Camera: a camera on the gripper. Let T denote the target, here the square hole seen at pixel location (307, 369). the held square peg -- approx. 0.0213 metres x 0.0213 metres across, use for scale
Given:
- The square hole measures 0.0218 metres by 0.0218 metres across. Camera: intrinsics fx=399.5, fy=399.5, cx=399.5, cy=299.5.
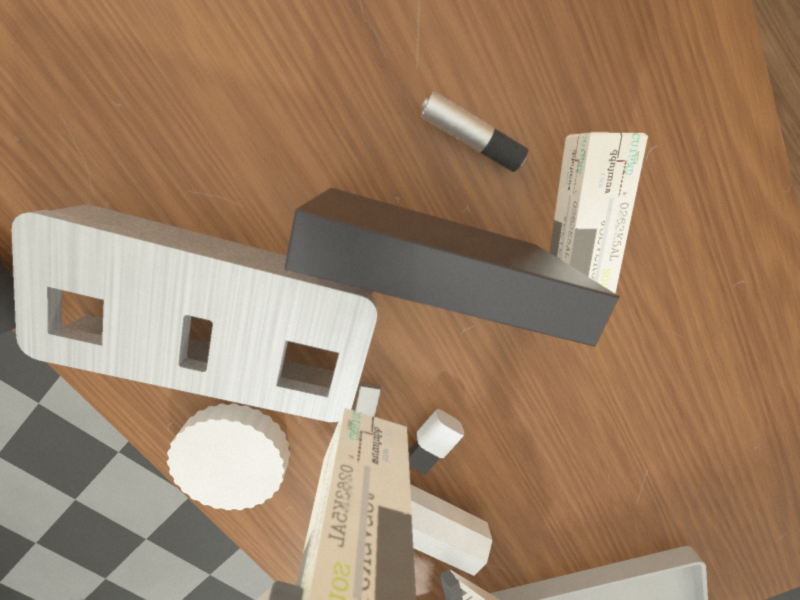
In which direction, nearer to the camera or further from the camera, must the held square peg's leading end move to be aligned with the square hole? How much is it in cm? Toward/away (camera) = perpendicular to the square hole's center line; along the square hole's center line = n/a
Nearer, 0.11 cm

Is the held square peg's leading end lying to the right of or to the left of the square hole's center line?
Right

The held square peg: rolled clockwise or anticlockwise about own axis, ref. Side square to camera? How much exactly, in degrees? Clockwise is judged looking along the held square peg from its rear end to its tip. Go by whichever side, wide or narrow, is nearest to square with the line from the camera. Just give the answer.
Clockwise, 15°

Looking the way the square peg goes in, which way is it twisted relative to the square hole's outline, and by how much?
Clockwise, 5°

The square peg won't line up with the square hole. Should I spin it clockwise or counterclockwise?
Spin it 5° counterclockwise.

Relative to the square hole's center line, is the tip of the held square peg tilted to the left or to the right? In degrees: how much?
Right, 1°

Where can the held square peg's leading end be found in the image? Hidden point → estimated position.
(365, 440)

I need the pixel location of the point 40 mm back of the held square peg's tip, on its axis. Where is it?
(354, 553)

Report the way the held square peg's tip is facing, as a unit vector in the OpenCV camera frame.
[-0.02, -0.34, 0.94]

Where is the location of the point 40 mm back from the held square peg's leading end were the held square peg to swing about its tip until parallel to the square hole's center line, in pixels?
(356, 554)

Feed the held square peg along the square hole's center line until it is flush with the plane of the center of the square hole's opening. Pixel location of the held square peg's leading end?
(369, 384)

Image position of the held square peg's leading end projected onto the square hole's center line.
(287, 424)
